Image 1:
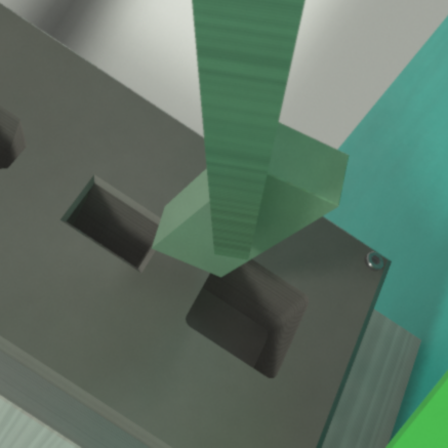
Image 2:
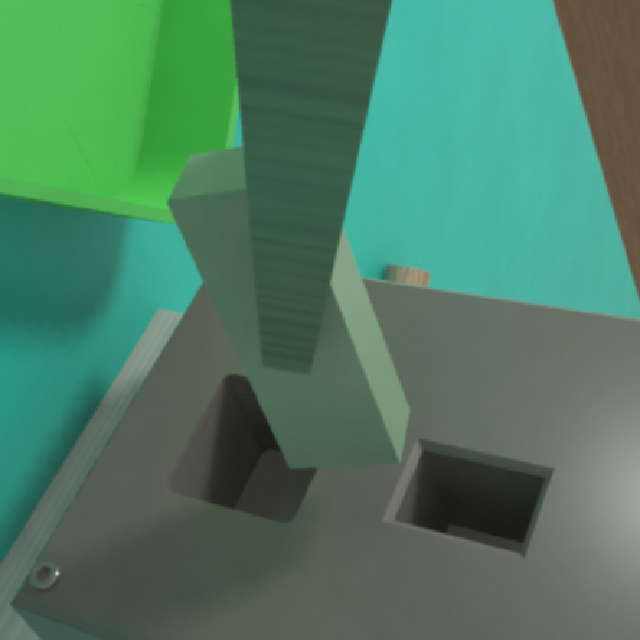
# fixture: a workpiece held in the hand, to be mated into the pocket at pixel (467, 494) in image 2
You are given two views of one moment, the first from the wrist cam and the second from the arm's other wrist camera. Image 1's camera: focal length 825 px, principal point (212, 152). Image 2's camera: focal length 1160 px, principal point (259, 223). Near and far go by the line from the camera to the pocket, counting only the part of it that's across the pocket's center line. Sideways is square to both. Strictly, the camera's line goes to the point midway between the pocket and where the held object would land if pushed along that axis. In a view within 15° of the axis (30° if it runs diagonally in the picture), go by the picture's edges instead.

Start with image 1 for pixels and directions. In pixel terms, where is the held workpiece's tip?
(192, 242)
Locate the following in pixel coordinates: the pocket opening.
(117, 222)
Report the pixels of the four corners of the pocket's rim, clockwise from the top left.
(95, 180), (165, 226), (139, 266), (66, 219)
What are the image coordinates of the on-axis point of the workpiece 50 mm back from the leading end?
(295, 165)
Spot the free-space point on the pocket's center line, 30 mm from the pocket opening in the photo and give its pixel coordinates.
(156, 158)
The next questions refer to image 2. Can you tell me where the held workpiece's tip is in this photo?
(350, 440)
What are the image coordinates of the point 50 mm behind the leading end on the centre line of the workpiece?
(243, 182)
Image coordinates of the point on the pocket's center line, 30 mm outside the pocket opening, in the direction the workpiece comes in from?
(429, 377)
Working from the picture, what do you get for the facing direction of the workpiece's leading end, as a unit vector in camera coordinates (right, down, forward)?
[0.33, 0.78, 0.53]
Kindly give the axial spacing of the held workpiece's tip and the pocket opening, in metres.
0.010 m
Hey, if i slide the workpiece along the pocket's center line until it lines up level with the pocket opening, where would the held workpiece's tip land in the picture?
(365, 474)
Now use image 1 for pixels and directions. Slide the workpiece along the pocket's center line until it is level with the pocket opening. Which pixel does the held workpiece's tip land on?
(178, 259)
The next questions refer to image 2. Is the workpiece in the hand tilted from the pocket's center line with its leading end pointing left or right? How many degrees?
0°
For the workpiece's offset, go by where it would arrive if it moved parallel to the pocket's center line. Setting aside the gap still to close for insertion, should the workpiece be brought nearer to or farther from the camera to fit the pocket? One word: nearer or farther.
nearer
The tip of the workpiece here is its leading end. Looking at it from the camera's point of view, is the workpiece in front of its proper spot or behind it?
behind
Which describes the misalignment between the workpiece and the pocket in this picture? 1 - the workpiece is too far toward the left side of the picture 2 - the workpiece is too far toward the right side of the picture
1
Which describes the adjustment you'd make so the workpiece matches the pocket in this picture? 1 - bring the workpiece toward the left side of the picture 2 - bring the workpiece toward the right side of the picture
2
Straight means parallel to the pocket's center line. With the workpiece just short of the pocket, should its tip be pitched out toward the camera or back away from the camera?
Back away from the camera
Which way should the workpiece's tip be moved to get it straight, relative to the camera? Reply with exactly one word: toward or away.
away
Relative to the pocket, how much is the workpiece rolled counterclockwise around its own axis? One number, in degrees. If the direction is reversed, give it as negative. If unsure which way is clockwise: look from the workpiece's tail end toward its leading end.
15
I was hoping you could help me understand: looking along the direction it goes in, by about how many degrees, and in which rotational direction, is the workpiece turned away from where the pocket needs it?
15° counterclockwise
